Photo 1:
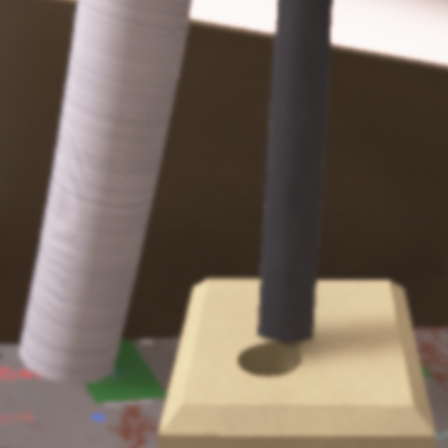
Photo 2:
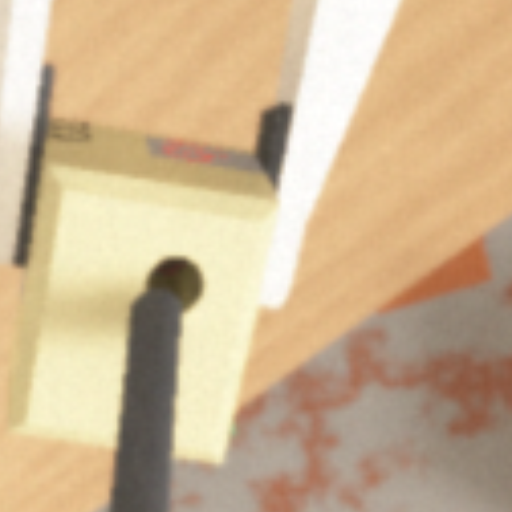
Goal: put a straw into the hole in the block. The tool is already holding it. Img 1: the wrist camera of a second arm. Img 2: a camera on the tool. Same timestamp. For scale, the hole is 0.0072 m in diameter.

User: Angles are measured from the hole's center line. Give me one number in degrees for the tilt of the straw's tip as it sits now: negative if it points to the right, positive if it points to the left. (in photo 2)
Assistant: -11°

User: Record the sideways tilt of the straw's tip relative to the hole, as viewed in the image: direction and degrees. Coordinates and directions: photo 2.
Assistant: Right, 11°

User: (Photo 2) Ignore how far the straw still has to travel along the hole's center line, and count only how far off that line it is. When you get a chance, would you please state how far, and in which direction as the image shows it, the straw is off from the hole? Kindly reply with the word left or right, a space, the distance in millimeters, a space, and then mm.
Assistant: left 2.9 mm

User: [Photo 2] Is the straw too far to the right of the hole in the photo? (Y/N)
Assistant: N

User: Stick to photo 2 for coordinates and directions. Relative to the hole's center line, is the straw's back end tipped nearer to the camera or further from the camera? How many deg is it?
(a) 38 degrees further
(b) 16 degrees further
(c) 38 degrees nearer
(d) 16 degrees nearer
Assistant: b

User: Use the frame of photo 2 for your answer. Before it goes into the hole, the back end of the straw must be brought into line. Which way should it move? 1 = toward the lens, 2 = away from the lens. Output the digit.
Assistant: 1

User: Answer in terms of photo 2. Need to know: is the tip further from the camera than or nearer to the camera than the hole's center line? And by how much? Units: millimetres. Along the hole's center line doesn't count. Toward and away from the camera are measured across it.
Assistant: Further, 2.1 mm

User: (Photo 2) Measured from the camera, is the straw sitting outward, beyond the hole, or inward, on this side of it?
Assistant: Outward
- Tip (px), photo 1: x=285, y=335
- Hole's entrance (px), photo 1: x=269, y=359
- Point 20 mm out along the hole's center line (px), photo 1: x=268, y=190
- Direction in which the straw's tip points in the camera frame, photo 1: [-0.06, 1.00, 0.02]
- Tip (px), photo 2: x=156, y=312
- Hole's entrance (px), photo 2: x=174, y=285
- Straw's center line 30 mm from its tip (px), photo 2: x=142, y=476
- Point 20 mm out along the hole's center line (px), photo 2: x=189, y=336
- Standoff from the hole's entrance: 1.2 mm
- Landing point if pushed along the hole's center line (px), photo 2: x=155, y=309
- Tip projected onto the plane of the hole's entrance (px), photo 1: x=285, y=345

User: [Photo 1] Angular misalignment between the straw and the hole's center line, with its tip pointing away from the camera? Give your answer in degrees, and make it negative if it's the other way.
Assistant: -19

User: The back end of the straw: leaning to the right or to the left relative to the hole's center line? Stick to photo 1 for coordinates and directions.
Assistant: Right

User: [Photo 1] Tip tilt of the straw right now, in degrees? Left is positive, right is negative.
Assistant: +4°
